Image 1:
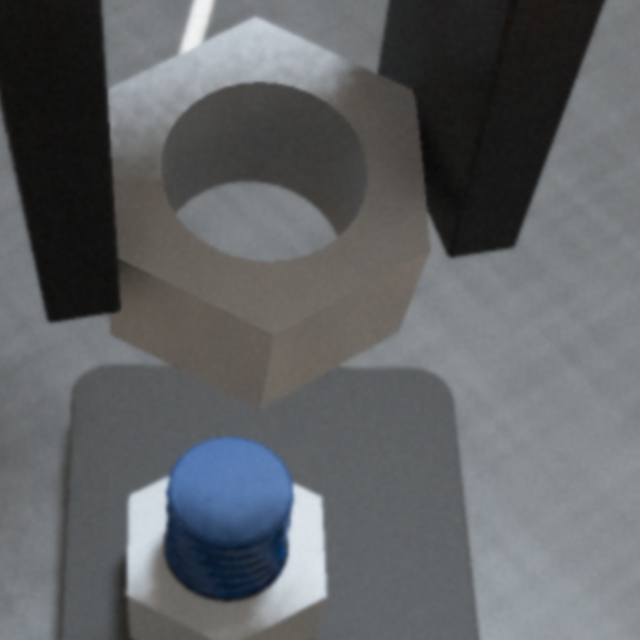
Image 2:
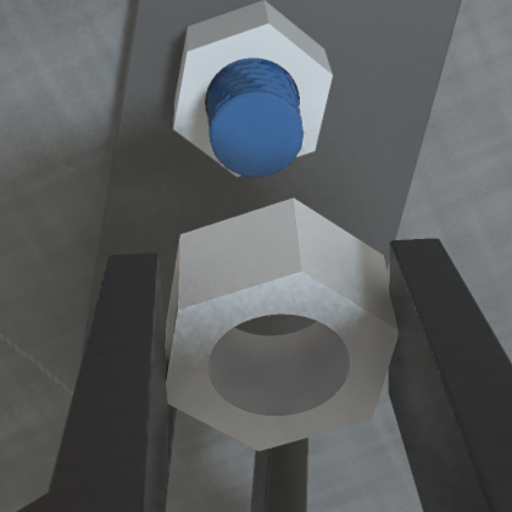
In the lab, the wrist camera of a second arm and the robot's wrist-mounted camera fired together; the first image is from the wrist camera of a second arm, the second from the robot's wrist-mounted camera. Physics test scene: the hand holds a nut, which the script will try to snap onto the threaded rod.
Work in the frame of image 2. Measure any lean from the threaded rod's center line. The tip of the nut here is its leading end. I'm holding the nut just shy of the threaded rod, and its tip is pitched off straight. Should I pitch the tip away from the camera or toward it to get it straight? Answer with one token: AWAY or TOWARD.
AWAY
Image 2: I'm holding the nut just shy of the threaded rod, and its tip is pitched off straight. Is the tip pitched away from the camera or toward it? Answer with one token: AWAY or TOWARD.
TOWARD
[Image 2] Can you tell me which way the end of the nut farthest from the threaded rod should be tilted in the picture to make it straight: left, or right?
Right
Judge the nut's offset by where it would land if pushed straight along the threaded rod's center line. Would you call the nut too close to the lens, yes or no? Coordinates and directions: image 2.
No
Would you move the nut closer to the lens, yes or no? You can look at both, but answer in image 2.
Yes
